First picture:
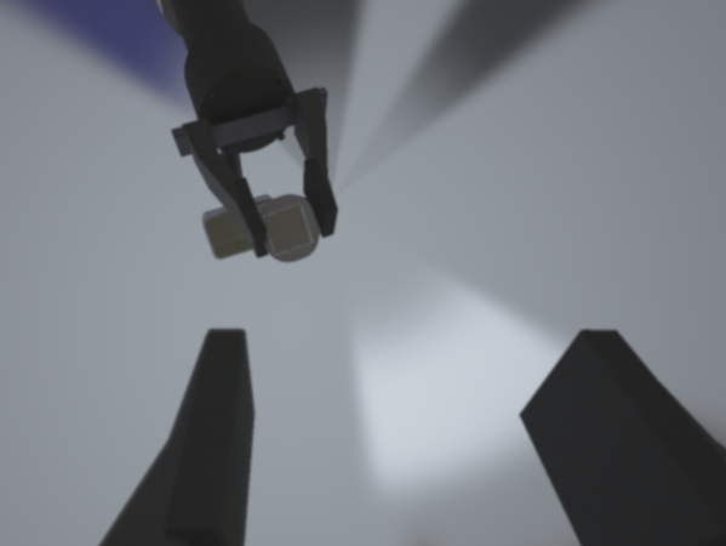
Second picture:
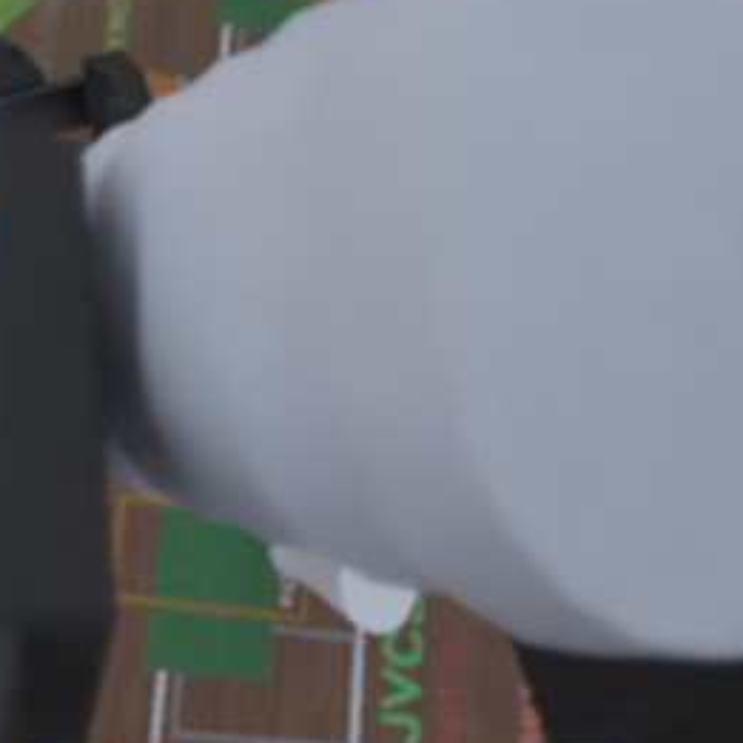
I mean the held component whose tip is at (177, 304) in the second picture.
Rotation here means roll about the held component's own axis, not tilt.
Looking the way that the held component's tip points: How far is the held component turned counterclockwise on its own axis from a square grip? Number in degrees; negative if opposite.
-2
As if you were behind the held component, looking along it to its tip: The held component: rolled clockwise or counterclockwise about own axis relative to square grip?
clockwise
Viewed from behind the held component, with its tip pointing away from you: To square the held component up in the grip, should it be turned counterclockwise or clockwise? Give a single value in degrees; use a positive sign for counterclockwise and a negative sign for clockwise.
+2
